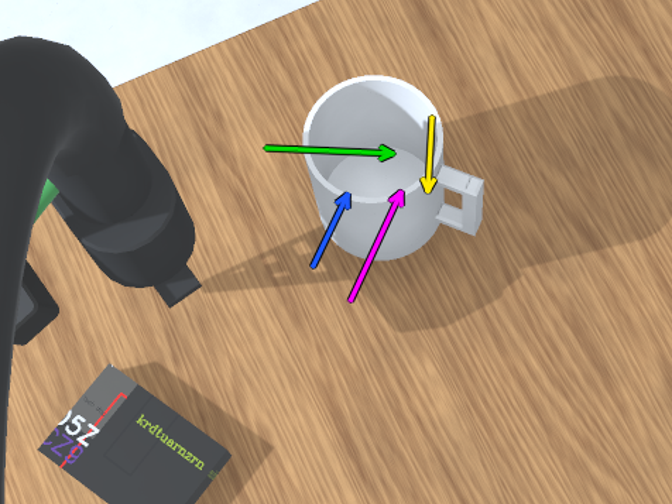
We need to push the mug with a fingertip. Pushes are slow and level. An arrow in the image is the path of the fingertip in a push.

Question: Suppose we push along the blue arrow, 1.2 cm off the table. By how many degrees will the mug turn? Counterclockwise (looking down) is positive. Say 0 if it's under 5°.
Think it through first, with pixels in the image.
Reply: The push goes from (313, 266) to (347, 194).
In the image, it goes mostly up.
The center of mass is at (386, 179). Projected to the push's height, it's at (388, 198).
The push's line passes left of the center of mass.
Pushing up, left of the center of mass, turns it clockwise.
Answer: -23
